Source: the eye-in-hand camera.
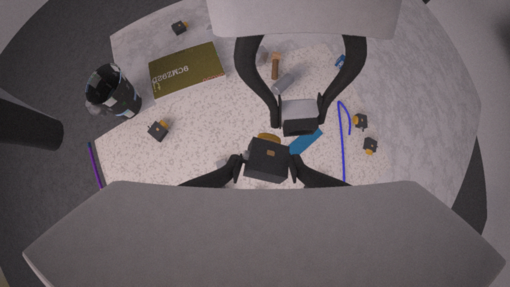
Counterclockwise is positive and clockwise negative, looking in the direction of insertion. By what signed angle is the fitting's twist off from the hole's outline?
-20°

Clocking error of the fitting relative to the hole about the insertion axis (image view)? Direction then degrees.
CW 20 deg

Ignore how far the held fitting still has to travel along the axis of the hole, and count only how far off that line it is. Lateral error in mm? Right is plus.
-22.9 mm

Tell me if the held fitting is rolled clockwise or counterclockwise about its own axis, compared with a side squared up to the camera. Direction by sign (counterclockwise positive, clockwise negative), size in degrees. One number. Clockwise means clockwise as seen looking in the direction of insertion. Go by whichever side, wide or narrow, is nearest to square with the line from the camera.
-17

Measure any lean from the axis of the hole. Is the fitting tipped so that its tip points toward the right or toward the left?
Its tip points toward the right.

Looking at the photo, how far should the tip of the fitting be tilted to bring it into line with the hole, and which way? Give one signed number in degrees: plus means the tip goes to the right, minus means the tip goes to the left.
-8°

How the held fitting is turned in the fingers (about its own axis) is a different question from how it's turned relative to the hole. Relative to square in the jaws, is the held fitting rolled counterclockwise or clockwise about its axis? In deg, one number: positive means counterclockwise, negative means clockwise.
-20

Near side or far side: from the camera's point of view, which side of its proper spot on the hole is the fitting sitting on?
Near side

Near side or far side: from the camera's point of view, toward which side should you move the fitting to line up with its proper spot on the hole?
Far side

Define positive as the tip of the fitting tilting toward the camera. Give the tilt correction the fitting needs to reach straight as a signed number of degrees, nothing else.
20

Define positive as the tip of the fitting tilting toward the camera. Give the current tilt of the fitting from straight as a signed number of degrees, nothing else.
-20

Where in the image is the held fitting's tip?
(269, 137)

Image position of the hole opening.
(300, 132)

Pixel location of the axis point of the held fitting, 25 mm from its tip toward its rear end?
(265, 170)

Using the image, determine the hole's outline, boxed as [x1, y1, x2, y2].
[288, 130, 312, 135]

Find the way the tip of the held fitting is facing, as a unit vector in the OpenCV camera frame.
[0.13, -0.84, 0.52]

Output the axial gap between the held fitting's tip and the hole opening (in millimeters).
4.4 mm

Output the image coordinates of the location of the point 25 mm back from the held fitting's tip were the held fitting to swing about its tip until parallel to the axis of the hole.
(273, 173)

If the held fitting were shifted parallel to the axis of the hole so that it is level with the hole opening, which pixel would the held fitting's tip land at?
(268, 131)
